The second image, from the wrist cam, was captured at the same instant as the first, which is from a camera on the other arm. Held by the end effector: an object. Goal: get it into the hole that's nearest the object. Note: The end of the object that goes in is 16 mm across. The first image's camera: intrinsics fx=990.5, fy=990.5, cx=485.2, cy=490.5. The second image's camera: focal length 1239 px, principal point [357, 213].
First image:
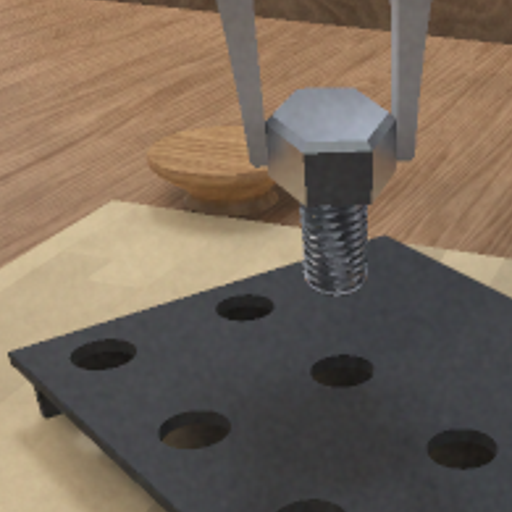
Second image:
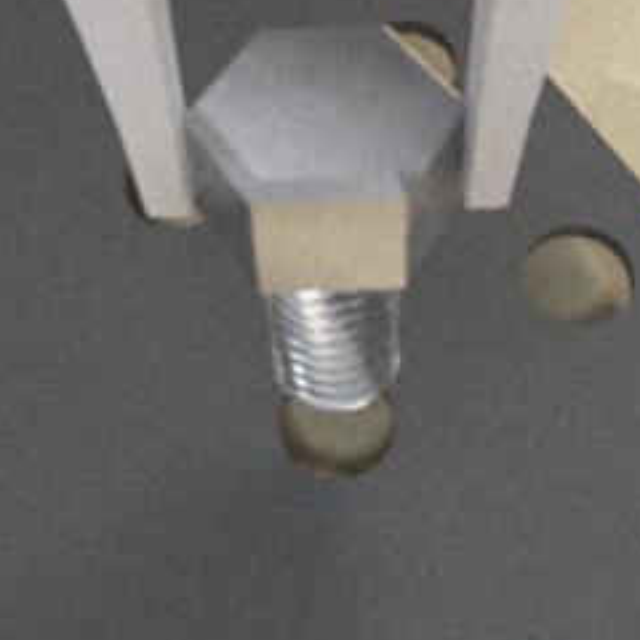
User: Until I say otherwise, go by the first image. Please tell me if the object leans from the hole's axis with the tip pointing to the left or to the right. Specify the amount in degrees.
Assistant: 2° left
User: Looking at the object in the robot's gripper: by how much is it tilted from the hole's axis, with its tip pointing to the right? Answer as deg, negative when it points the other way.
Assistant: -2
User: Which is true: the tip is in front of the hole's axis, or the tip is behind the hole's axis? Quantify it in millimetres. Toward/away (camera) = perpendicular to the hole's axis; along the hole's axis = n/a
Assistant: 1 mm behind
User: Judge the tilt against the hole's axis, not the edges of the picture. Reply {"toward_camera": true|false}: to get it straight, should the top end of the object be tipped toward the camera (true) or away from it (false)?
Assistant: {"toward_camera": false}
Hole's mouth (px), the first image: [342, 370]
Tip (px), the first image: [336, 277]
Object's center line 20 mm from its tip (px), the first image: [334, 209]
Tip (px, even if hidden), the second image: [336, 361]
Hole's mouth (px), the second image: [337, 421]
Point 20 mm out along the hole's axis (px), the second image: [335, 368]
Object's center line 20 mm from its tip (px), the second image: [331, 257]
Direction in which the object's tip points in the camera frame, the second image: [0.01, 0.67, 0.74]
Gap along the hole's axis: 26 mm
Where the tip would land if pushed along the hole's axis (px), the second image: [337, 430]
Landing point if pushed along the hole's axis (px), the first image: [341, 368]
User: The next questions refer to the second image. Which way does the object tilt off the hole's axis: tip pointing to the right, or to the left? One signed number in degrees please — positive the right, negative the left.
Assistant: 1
